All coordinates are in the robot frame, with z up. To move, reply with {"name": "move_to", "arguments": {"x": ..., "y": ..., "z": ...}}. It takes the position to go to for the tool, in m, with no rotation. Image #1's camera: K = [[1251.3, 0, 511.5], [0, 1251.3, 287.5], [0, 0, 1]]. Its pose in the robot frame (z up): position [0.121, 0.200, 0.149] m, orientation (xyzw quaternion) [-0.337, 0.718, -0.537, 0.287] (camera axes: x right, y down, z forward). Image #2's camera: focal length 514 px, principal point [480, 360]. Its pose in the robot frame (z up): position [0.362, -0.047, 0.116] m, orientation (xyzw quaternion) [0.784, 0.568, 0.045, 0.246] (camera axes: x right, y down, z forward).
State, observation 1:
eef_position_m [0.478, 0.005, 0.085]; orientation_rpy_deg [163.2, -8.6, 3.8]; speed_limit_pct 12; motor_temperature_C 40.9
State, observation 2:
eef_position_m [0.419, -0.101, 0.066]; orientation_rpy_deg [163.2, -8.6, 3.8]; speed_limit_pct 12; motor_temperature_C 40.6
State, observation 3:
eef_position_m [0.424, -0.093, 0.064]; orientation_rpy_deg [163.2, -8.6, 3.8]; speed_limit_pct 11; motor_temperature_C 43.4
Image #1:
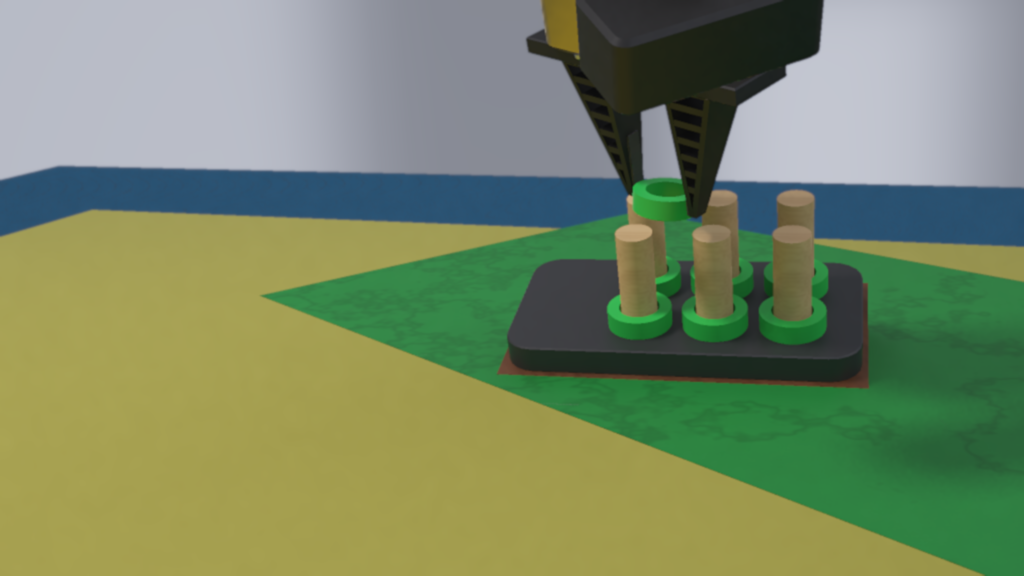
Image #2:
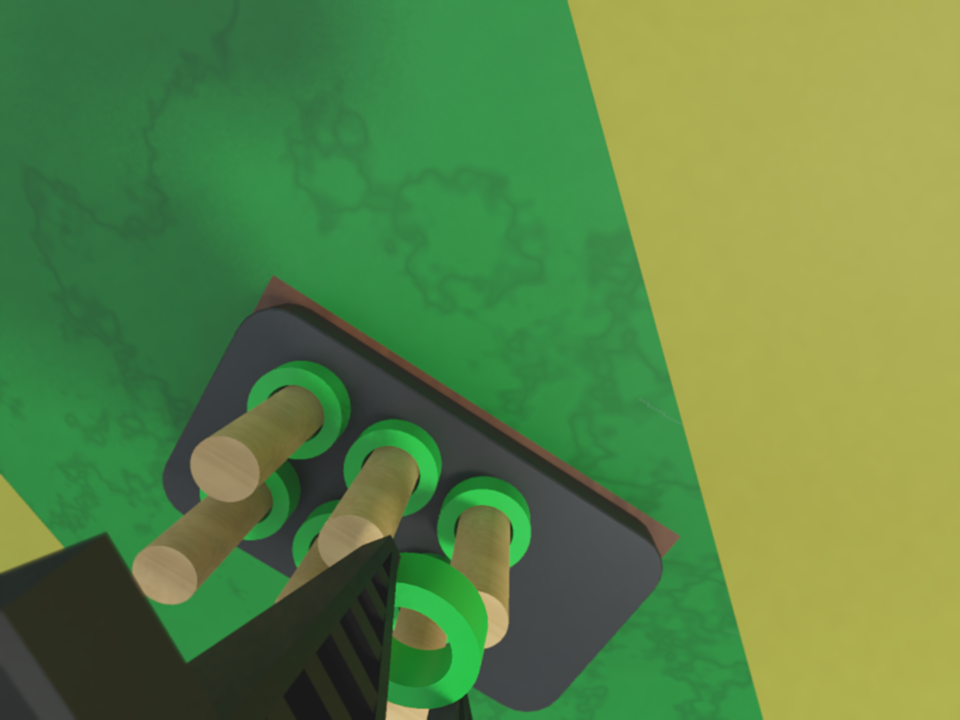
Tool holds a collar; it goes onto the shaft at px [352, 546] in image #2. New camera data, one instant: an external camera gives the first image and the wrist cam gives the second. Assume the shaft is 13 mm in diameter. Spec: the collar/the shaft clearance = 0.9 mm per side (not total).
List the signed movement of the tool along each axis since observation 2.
[0.005, 0.008, -0.002]

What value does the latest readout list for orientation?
[163.2, -8.6, 3.8]

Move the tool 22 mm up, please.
{"name": "move_to", "arguments": {"x": 0.424, "y": -0.093, "z": 0.086}}
